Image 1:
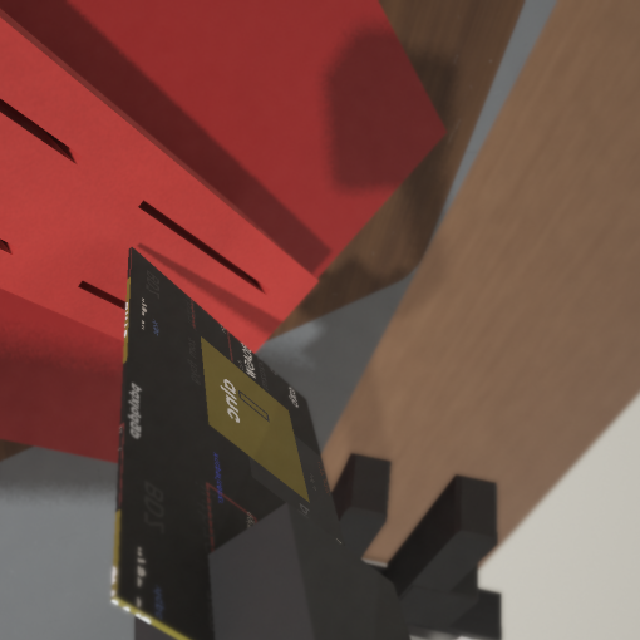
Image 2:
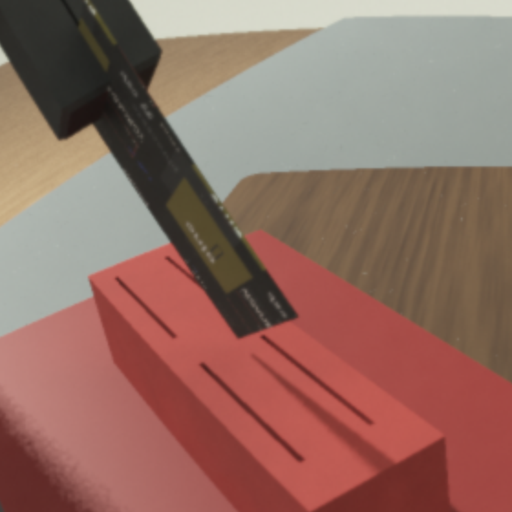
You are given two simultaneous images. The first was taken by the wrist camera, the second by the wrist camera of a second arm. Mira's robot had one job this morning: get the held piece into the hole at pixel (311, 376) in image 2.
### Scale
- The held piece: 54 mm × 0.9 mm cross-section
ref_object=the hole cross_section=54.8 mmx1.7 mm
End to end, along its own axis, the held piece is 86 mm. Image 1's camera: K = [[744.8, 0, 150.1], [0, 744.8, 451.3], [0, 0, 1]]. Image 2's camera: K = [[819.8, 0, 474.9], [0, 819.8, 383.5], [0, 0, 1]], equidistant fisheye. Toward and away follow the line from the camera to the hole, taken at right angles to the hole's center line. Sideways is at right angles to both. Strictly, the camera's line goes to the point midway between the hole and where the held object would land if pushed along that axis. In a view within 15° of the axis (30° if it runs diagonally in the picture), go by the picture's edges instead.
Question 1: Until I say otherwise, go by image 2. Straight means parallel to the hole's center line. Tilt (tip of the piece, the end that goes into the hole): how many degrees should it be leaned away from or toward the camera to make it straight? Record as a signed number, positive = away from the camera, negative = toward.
25°
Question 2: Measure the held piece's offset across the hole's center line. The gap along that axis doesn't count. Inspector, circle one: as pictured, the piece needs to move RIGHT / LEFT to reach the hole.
Right
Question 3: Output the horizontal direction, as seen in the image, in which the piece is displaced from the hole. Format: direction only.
left
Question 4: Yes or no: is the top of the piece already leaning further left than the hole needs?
yes
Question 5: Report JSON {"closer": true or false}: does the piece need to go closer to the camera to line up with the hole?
{"closer": false}
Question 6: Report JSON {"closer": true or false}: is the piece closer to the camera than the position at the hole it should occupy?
{"closer": true}
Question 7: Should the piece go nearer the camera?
No
